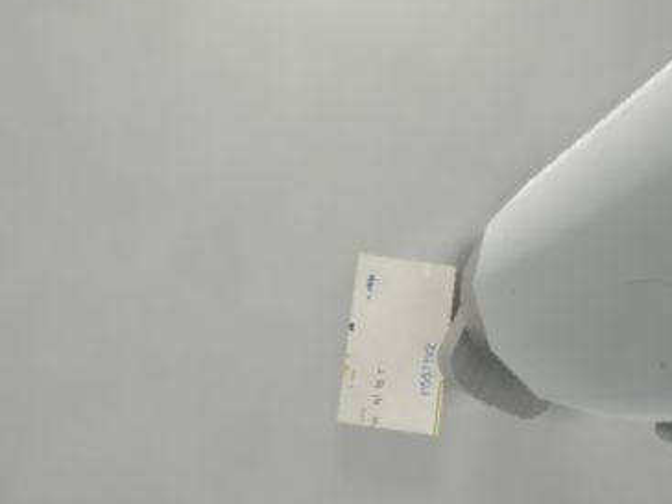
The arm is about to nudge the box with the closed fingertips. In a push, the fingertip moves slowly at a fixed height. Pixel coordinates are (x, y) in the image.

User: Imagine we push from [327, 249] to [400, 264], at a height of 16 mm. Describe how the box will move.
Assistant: It slides, and turns clockwise by about 20° (seen from above).
